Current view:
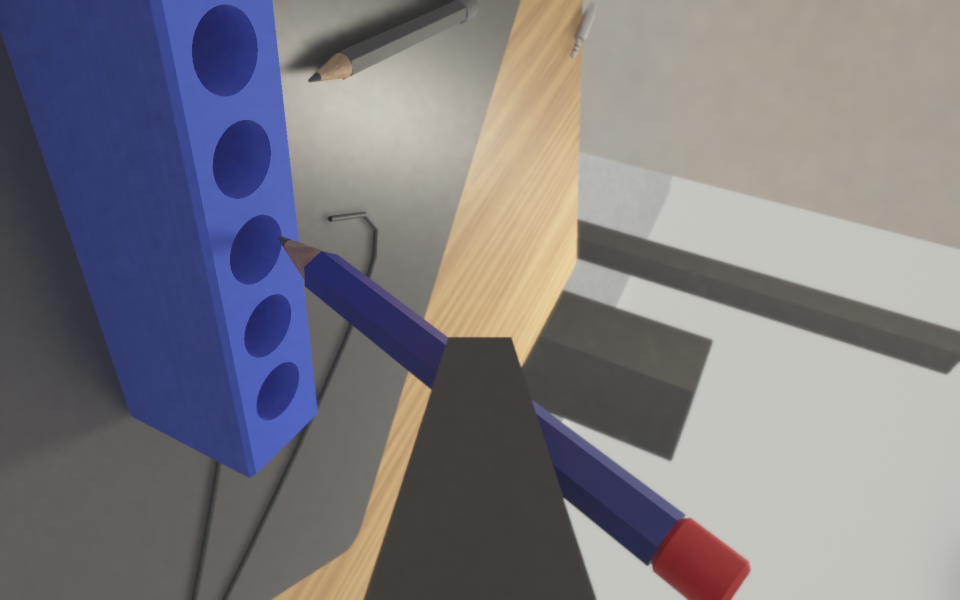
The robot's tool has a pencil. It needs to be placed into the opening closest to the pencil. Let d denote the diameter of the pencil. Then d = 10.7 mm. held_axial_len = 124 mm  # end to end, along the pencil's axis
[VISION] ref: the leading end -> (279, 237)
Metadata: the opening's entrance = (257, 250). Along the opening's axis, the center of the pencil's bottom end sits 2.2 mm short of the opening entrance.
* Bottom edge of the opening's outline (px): (244, 284)
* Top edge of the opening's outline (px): (269, 216)
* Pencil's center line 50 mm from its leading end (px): (416, 344)
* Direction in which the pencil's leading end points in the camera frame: [-0.72, -0.49, 0.50]
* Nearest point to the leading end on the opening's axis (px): (264, 252)
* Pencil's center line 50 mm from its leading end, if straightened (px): (458, 302)
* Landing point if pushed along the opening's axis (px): (272, 235)
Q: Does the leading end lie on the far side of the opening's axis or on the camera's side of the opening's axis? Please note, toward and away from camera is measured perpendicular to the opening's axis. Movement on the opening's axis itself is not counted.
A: Far side
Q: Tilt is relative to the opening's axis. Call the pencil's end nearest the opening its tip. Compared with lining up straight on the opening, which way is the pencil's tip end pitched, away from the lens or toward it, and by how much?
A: Away from the lens, 10°
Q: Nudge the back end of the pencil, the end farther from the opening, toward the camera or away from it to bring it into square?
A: Away from it
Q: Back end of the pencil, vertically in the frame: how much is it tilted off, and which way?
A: 13°, down
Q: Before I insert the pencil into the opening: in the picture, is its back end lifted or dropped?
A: Dropped
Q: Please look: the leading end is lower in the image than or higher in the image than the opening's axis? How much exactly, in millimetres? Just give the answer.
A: Higher, 4.7 mm
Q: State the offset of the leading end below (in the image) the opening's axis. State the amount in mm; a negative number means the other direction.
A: -4.7
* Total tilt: 17°
